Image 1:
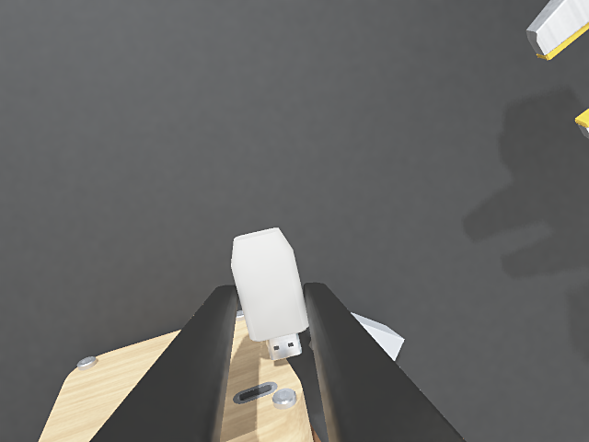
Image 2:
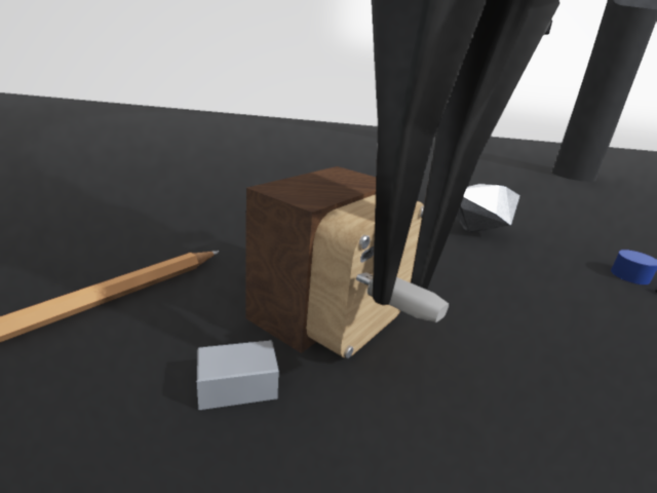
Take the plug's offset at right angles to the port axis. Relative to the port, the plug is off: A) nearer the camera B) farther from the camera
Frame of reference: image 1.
B
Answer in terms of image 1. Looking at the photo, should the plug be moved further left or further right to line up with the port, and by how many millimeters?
Further left, 9.3 mm
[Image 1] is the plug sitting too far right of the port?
yes
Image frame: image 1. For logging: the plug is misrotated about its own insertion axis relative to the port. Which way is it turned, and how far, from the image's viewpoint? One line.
clockwise 15 degrees
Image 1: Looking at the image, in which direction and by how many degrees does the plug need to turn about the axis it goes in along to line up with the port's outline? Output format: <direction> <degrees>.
counterclockwise 15
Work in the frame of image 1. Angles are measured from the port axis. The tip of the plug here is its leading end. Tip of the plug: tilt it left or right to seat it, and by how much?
Left by 2°
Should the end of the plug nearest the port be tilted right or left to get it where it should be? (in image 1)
left
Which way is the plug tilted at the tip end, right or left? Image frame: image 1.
Right
